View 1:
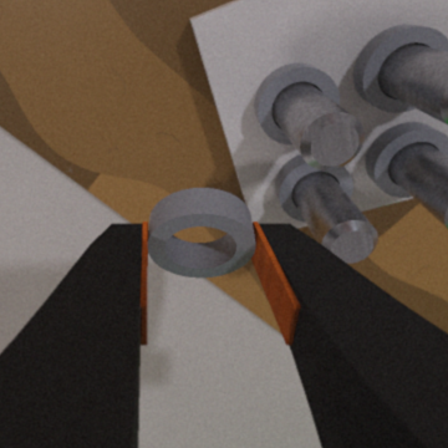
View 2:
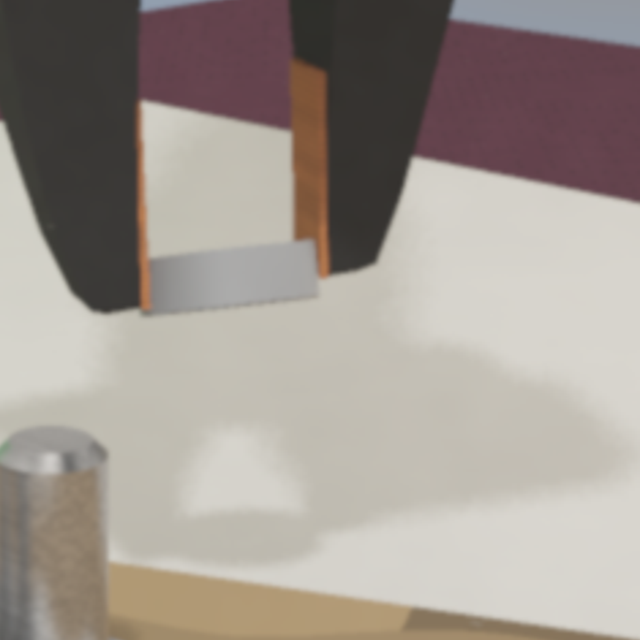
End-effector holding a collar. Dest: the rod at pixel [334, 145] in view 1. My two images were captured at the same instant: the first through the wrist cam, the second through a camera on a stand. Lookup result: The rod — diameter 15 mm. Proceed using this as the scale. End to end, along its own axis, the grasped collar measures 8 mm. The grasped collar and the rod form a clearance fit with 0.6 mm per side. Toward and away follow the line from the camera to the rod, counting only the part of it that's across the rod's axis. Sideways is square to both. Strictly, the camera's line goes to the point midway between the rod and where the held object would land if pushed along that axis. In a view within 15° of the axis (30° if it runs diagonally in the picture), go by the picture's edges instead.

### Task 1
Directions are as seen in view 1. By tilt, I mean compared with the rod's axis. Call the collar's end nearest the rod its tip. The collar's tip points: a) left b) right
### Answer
b
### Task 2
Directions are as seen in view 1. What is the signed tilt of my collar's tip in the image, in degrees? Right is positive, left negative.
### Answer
8°
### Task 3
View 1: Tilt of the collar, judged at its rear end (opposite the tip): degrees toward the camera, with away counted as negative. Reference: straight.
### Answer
-16°
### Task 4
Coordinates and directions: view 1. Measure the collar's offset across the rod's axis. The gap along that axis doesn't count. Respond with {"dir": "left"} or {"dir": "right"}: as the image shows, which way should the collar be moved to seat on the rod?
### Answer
{"dir": "right"}
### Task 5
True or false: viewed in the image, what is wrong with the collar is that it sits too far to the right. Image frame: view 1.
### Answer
False
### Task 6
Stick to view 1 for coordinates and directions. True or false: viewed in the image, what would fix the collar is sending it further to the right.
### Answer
True
